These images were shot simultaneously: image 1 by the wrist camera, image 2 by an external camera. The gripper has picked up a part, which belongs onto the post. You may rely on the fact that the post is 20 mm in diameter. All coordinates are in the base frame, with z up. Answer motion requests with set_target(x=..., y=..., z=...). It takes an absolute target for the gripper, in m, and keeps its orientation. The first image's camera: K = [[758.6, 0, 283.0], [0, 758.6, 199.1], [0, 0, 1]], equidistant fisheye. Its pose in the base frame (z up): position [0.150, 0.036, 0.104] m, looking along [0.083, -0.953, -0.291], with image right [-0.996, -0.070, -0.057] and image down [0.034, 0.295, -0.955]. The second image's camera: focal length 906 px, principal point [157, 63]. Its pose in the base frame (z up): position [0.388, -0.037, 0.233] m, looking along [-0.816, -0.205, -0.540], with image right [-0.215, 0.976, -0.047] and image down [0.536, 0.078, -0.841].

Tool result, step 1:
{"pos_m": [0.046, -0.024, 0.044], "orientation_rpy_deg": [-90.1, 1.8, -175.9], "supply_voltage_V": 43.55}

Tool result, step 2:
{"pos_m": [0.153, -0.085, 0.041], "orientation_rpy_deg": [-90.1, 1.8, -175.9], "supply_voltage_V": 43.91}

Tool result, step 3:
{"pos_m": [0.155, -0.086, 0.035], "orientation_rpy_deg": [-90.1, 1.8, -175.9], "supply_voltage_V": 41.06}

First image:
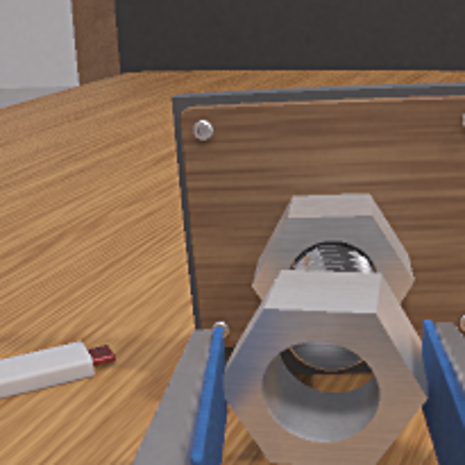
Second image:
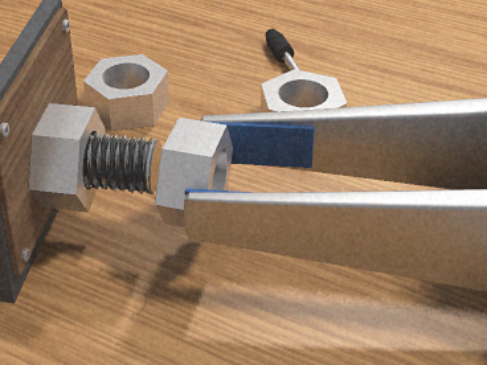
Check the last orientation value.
[-90.1, 1.8, -175.9]
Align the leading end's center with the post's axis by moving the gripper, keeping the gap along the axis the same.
set_target(x=0.155, y=-0.086, z=0.036)
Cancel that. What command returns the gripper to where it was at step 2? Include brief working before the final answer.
Now at [0.155, -0.086, 0.035]
Move by [-0.002, 0.001, 0.006]
x: 0.155 - 0.002 = 0.153
y: -0.086 + 0.001 = -0.085
z: 0.035 + 0.006 = 0.041
So: set_target(x=0.153, y=-0.085, z=0.041)
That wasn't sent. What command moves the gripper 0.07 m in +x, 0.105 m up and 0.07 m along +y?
set_target(x=0.225, y=-0.016, z=0.140)
